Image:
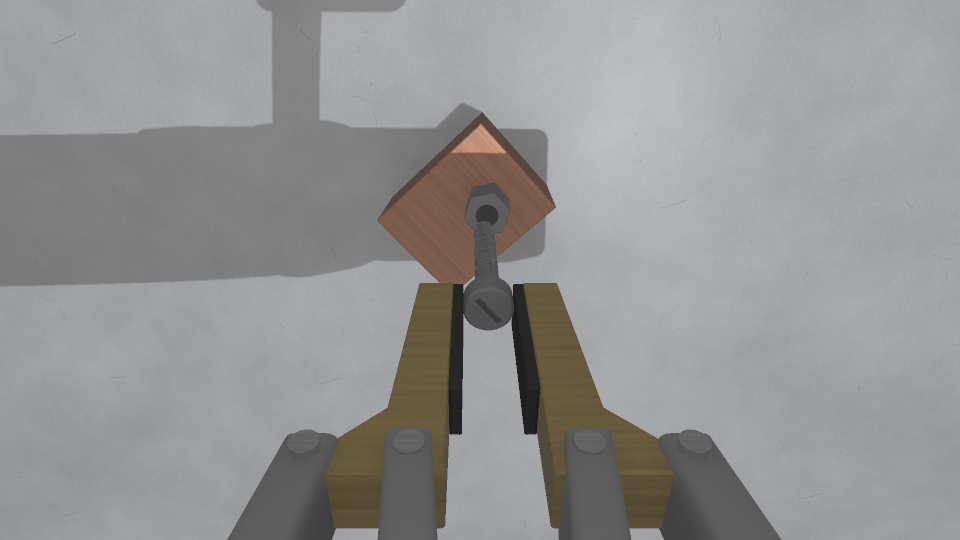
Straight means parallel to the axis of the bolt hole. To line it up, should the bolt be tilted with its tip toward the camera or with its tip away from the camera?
Tilt it 7° with its tip away from the camera.
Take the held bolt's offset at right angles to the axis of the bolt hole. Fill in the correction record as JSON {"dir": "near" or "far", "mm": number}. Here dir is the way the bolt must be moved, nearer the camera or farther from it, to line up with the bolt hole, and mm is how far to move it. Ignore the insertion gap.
{"dir": "near", "mm": 3.1}
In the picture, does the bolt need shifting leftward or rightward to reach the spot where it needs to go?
It needs shifting rightward.
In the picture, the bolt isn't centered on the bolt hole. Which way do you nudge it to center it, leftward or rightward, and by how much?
Rightward, 0.7 mm
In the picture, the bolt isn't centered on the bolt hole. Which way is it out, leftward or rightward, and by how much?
Leftward, 0.7 mm
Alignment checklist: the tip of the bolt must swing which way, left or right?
right
